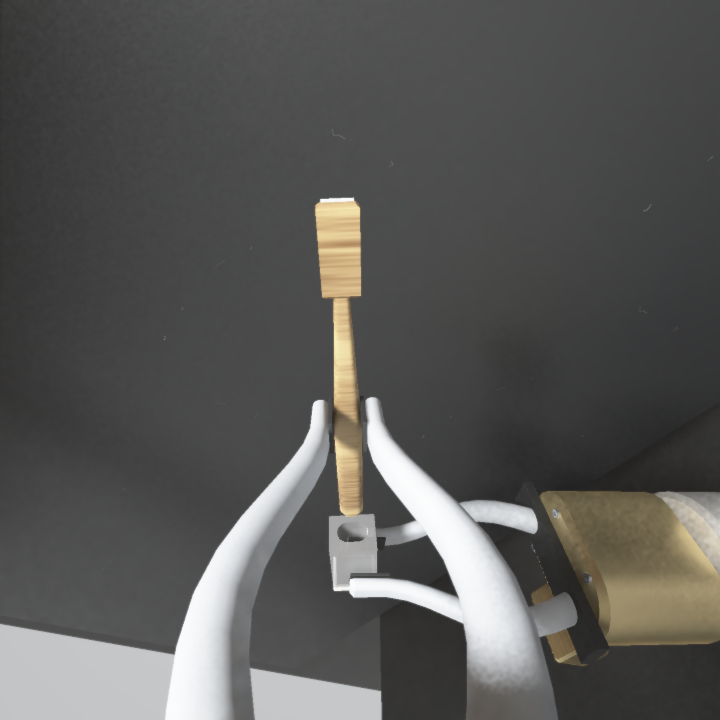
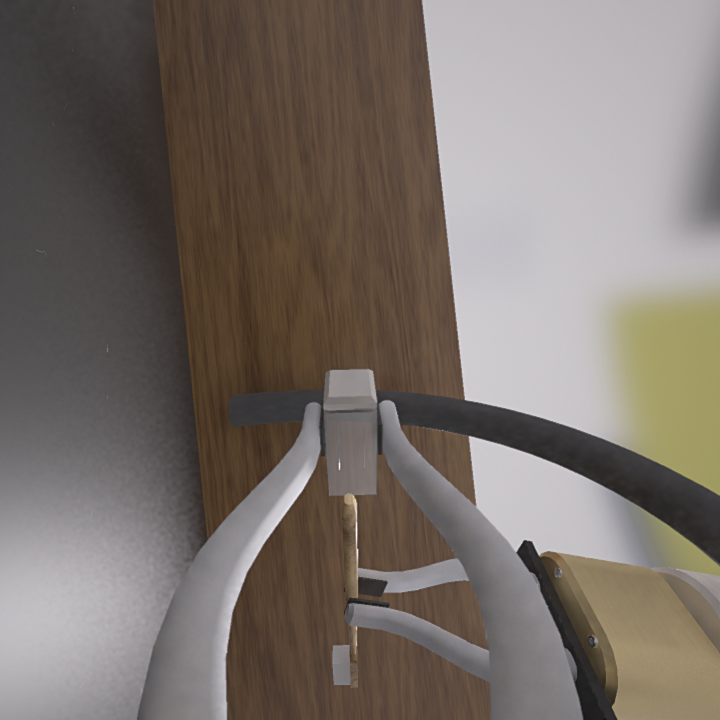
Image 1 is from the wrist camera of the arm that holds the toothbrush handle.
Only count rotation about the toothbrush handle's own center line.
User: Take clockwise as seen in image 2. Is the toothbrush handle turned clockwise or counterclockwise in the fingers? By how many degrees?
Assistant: 0°
